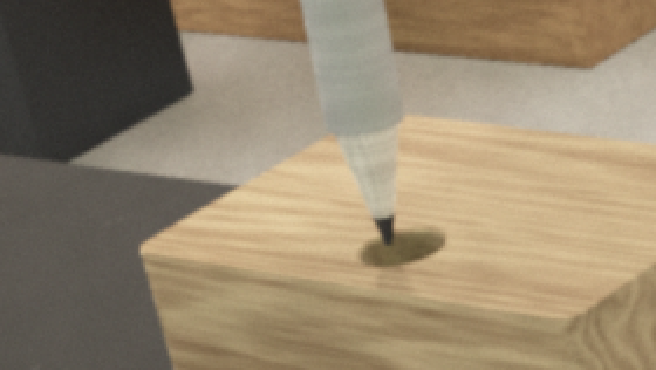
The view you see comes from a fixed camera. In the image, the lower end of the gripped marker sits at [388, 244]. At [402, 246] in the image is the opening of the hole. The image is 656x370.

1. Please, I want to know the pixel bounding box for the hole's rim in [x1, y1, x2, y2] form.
[359, 228, 445, 265]
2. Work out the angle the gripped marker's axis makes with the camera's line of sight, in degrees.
70
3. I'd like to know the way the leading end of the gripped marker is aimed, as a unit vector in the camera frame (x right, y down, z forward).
[0.12, 0.88, 0.45]
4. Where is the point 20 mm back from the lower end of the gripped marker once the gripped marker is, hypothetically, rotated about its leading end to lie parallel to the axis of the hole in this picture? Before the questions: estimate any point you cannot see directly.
[367, 153]
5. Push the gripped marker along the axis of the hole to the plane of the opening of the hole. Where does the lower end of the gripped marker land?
[389, 245]
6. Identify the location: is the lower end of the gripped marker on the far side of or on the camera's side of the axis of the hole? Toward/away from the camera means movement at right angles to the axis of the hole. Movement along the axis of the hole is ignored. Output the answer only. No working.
Far side
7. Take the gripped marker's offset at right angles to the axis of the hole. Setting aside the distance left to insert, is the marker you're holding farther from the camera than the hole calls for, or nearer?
Farther
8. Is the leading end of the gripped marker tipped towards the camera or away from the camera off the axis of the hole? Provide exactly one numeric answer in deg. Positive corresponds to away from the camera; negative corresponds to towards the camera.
-2
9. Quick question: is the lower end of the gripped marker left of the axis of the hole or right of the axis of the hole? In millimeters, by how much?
3 mm left
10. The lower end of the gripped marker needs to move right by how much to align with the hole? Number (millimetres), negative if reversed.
+3
